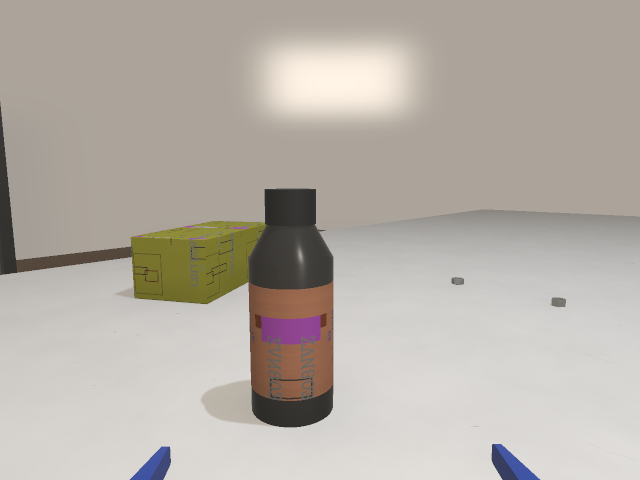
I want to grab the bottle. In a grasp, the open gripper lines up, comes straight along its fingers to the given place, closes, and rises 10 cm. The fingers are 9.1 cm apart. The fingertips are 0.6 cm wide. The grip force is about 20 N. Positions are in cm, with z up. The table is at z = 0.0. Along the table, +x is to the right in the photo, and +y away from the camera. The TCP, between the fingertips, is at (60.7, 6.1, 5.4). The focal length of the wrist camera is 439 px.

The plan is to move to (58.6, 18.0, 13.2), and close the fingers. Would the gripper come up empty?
Yes.
